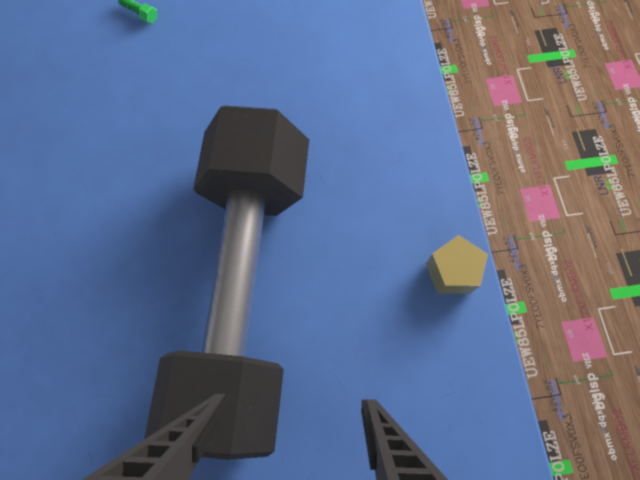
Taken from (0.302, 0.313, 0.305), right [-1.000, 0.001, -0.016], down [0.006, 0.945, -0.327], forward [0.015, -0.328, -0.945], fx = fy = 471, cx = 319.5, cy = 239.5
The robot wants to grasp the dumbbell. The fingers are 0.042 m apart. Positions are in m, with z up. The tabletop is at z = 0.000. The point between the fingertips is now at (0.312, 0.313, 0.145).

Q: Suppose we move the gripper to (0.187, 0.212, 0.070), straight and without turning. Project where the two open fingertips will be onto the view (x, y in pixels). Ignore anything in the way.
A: (501, 202) and (580, 204)

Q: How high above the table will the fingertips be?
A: 0.070 m

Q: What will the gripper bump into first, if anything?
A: Nothing
